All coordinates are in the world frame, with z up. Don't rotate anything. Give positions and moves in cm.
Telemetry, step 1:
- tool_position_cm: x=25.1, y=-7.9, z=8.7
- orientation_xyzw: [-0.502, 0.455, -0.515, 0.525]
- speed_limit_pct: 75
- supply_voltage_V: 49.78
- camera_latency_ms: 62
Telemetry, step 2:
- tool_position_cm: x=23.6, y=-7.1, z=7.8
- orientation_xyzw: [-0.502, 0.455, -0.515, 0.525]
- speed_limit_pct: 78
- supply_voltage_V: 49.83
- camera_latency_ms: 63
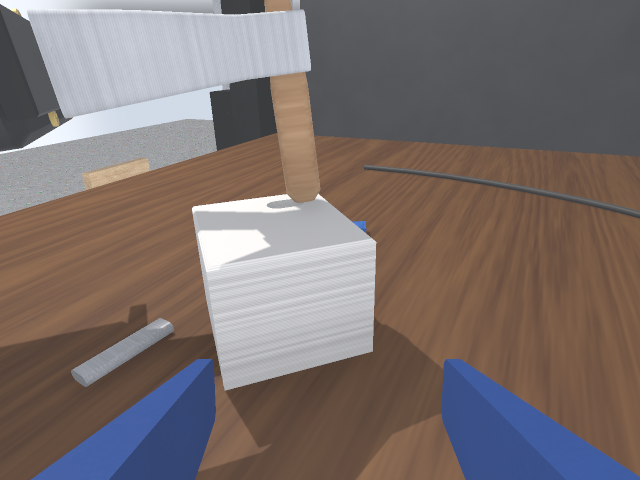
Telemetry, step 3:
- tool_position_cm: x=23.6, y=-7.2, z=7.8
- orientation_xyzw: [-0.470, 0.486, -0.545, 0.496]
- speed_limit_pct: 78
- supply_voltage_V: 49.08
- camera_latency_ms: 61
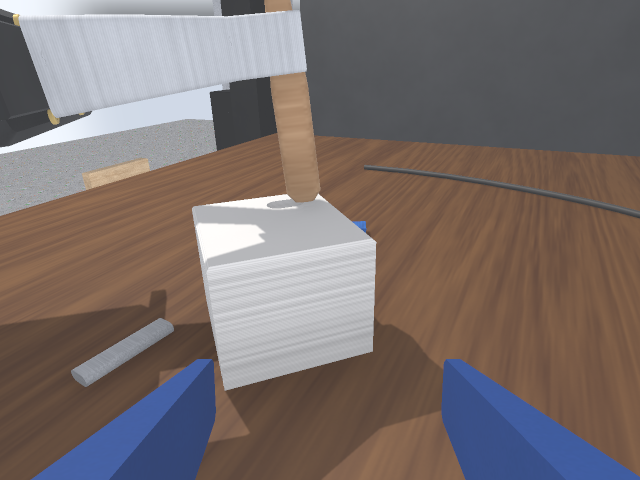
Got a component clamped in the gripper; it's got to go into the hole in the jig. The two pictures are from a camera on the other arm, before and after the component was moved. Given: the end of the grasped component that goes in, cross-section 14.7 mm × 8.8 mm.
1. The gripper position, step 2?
x=23.6, y=-7.1, z=7.8
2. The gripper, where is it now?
x=23.6, y=-7.2, z=7.8
